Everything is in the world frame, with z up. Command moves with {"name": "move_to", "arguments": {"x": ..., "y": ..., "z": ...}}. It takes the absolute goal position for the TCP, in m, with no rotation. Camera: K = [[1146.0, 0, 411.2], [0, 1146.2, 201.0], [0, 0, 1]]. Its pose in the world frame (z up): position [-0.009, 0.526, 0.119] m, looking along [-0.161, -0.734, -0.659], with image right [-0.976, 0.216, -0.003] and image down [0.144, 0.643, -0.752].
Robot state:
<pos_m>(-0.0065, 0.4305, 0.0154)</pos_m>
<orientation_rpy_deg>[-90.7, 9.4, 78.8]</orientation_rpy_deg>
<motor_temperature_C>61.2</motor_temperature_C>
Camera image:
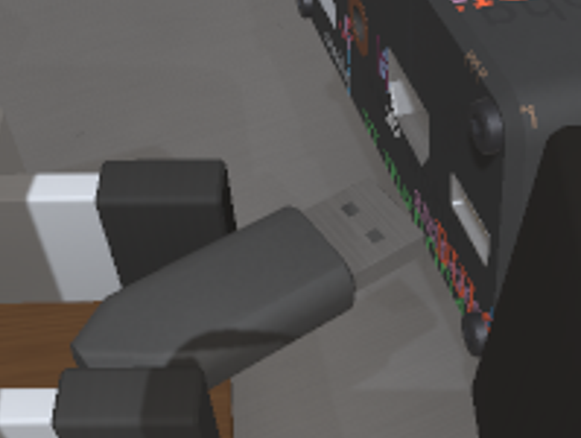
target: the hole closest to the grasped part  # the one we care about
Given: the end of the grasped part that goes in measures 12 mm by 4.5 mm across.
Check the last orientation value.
[-90.7, 9.4, 78.8]
